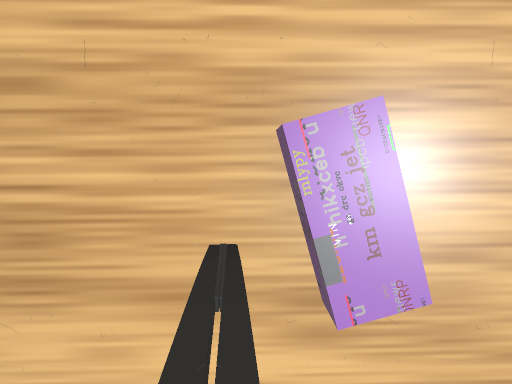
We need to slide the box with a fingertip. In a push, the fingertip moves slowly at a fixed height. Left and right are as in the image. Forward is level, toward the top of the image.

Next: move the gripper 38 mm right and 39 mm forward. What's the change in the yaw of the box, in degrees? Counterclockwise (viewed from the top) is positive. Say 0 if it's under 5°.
-23
